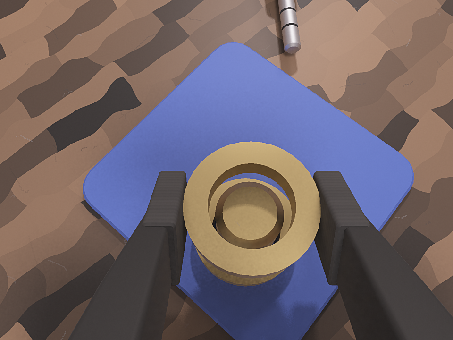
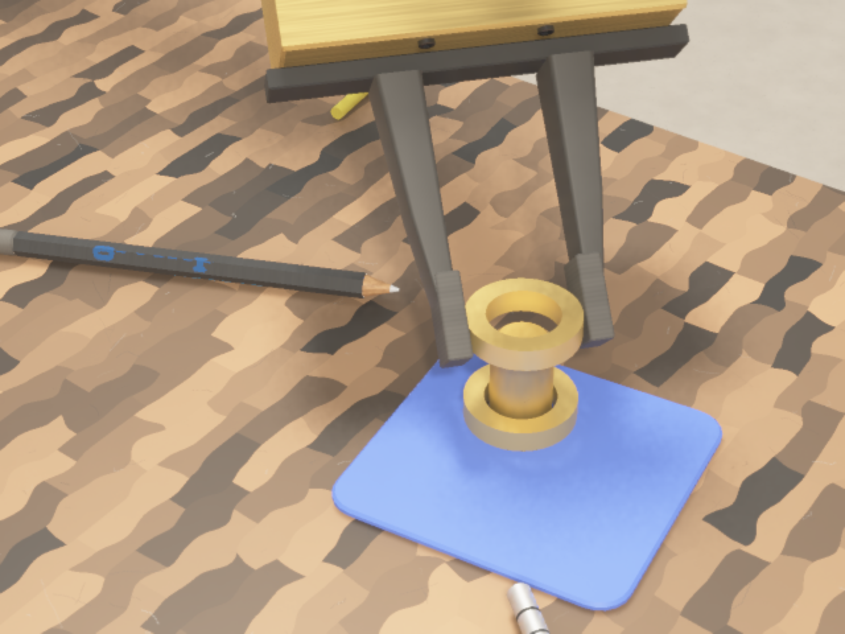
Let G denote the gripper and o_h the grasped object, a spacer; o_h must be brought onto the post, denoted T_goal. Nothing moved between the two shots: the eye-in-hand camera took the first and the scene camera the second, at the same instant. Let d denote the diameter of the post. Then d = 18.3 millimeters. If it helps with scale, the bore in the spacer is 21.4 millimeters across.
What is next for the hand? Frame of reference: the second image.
It's lined up and straight, so push it straight on.
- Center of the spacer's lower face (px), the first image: (250, 211)
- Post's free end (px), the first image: (250, 212)
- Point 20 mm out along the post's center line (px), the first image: (255, 189)
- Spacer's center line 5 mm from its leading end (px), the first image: (251, 206)
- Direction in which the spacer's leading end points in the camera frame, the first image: [0.00, 0.34, 0.94]
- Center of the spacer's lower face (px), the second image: (523, 333)
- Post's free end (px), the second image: (523, 337)
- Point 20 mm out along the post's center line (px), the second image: (525, 280)
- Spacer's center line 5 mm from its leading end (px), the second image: (523, 319)
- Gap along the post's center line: 1.2 mm
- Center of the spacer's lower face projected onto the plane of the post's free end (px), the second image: (522, 337)
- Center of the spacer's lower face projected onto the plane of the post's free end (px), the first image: (249, 213)
